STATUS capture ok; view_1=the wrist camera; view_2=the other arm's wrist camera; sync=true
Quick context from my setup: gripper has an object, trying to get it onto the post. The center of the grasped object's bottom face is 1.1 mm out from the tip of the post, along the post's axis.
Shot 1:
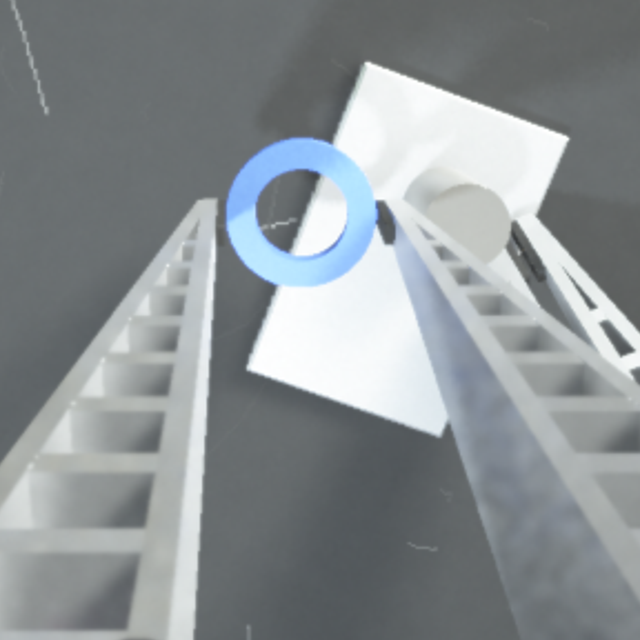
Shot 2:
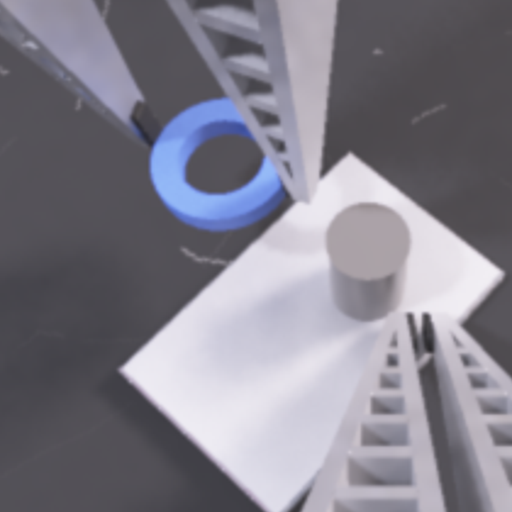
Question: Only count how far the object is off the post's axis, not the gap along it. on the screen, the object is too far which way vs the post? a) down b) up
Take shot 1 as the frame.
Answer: b
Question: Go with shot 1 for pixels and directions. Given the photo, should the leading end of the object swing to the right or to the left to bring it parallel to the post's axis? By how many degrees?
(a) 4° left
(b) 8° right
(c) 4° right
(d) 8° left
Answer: a
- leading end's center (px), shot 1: [301, 210]
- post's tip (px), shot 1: [467, 227]
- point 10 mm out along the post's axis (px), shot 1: [480, 238]
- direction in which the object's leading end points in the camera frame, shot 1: [0.06, -0.16, 0.99]
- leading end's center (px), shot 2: [226, 170]
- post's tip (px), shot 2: [368, 240]
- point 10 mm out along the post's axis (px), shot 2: [368, 216]
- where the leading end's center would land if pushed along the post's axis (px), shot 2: [227, 172]
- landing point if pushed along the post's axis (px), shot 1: [300, 209]
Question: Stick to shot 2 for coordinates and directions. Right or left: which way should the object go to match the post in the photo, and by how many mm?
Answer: Right, 26.0 mm
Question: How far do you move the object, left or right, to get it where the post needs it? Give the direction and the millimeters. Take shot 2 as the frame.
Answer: 26.0 mm right
